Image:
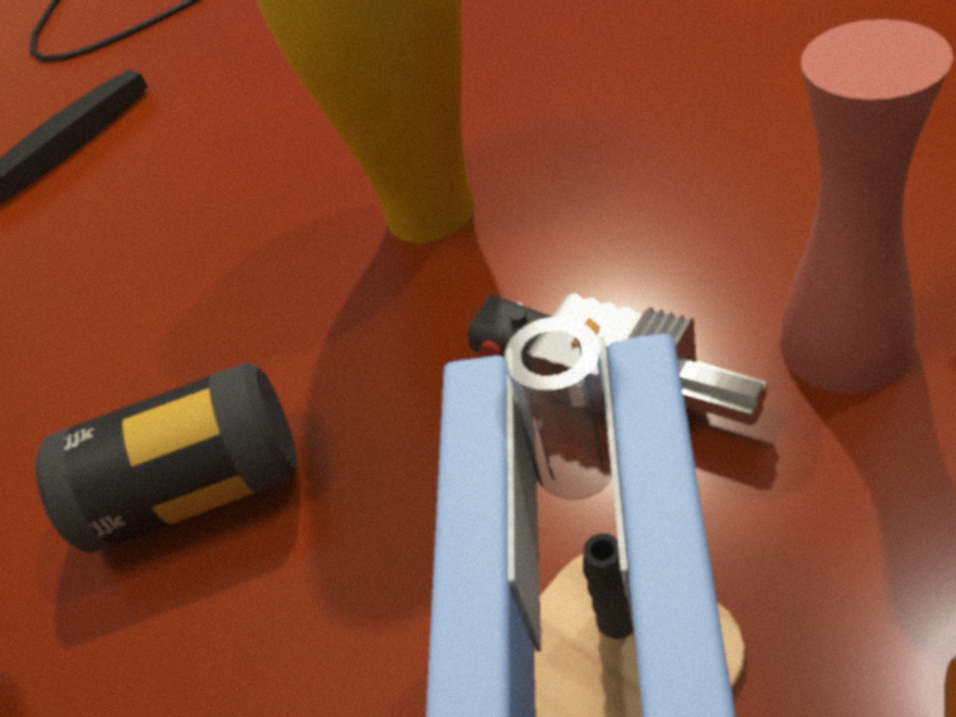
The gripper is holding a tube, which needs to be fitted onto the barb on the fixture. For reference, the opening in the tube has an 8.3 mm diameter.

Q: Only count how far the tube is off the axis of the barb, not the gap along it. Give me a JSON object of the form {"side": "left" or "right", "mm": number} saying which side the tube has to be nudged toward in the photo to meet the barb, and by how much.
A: {"side": "right", "mm": 1.2}
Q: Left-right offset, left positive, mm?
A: 1.2 mm
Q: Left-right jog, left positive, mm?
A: -1.2 mm
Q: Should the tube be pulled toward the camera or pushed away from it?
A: pulled
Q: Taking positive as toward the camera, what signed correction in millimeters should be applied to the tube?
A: +4.8 mm
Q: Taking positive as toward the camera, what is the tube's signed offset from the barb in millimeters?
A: -4.8 mm
